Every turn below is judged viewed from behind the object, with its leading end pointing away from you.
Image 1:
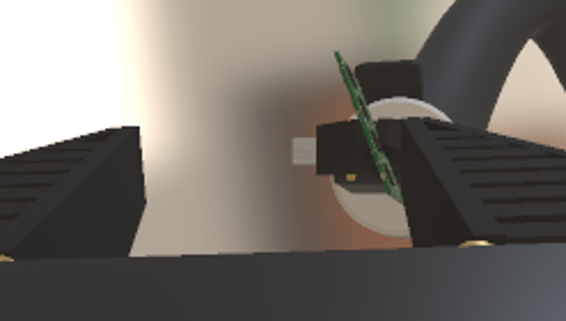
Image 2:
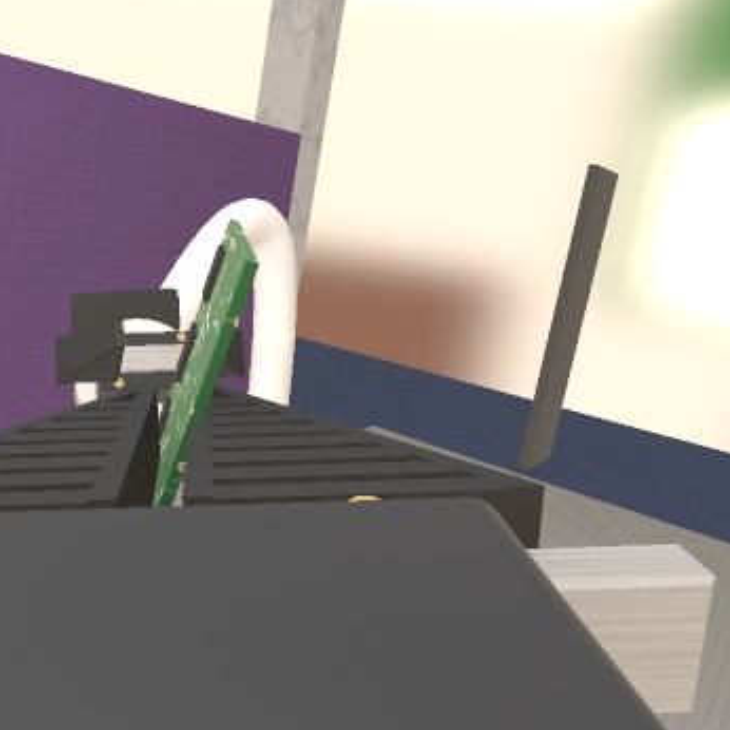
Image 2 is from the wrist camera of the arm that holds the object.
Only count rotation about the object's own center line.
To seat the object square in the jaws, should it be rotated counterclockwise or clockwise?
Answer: Counterclockwise
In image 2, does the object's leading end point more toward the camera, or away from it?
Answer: Away
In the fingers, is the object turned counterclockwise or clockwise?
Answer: Clockwise
